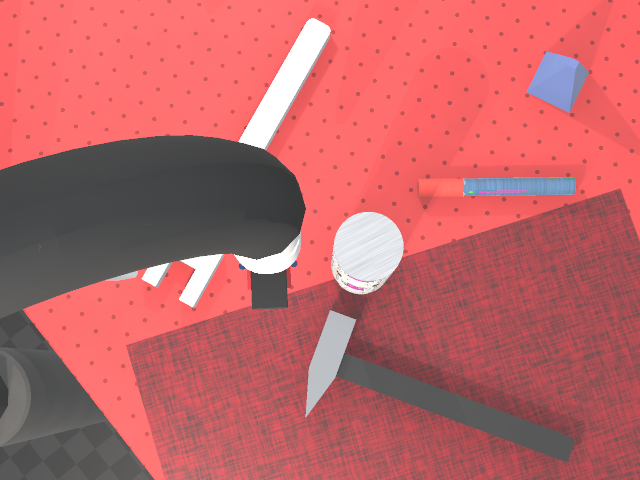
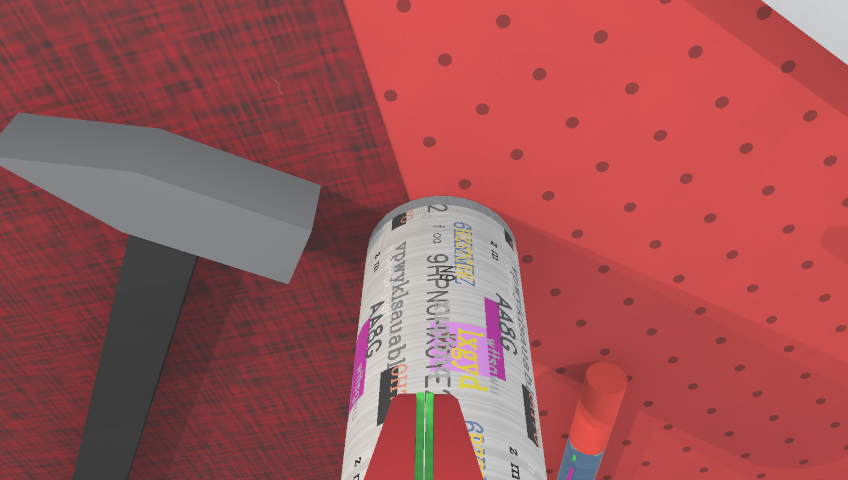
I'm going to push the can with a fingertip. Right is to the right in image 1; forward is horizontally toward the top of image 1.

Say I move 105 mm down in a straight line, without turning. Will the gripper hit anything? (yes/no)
no
